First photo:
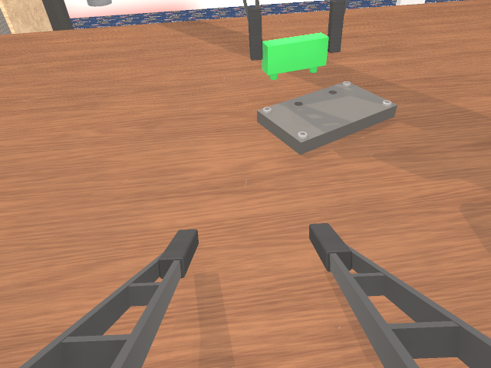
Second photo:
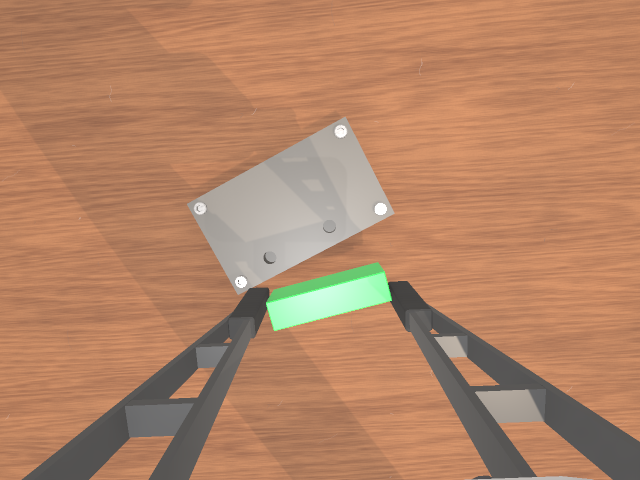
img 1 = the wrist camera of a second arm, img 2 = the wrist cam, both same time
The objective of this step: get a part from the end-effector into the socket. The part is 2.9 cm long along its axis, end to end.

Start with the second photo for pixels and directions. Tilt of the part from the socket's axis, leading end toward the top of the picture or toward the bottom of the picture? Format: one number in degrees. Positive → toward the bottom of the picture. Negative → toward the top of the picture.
0
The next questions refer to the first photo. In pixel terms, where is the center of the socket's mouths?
(316, 97)
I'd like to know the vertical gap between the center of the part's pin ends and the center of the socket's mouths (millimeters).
11.4
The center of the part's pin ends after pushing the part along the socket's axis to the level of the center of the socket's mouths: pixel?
(292, 88)
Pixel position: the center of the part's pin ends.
(293, 75)
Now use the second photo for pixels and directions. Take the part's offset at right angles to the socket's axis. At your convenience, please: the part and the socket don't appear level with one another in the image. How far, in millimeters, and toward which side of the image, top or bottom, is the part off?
Toward the bottom, 19.7 mm
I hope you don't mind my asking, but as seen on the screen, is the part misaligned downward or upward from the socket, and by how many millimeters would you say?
Downward, 19.7 mm
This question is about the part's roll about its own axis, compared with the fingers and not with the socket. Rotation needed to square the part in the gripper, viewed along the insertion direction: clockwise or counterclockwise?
Clockwise
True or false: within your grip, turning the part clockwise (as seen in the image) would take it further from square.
False
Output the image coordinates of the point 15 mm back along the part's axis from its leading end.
(328, 293)
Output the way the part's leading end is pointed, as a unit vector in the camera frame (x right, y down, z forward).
[0.03, -0.11, 0.99]
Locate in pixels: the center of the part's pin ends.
(329, 285)
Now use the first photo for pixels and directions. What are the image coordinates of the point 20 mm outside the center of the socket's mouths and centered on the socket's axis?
(318, 73)
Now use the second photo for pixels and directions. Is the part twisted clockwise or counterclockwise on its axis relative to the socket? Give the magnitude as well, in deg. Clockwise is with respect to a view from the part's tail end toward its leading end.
12° clockwise
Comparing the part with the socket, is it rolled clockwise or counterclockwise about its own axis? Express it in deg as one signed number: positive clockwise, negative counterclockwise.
12
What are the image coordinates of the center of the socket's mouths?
(299, 242)
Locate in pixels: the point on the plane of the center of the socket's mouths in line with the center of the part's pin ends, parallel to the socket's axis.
(329, 280)
